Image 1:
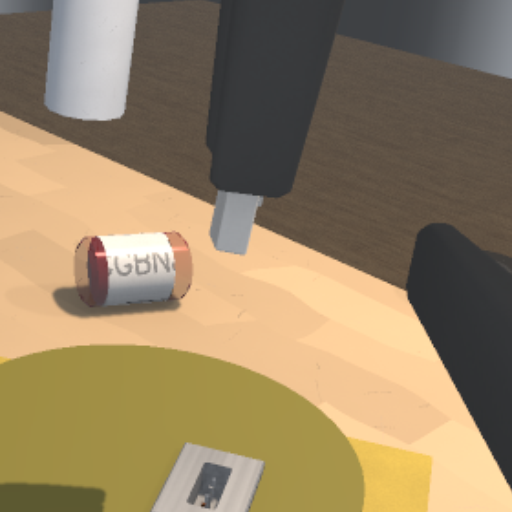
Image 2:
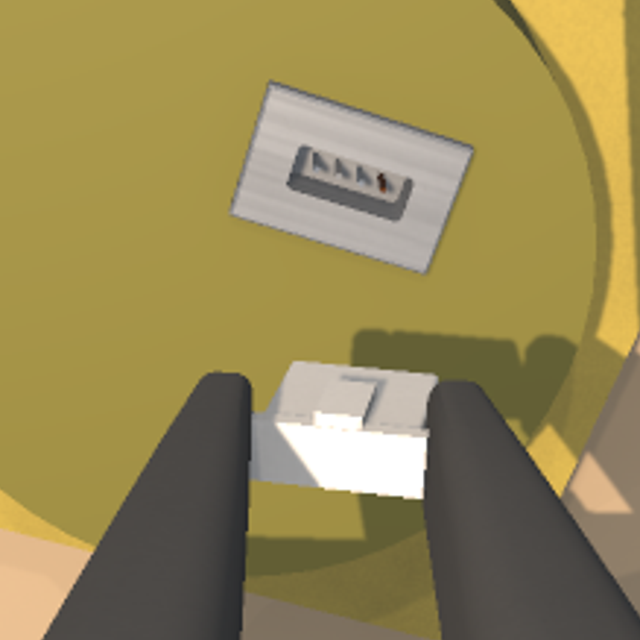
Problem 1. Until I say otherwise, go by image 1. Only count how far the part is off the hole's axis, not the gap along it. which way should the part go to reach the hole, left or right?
right

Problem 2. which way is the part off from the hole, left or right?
left

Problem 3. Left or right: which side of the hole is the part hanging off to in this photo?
left

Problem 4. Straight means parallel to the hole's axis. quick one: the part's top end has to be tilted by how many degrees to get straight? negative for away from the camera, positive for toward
+12.1°

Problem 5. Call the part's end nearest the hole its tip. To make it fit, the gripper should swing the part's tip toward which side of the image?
Right

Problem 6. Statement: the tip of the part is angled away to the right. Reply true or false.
false

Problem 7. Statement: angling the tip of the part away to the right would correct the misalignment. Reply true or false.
true
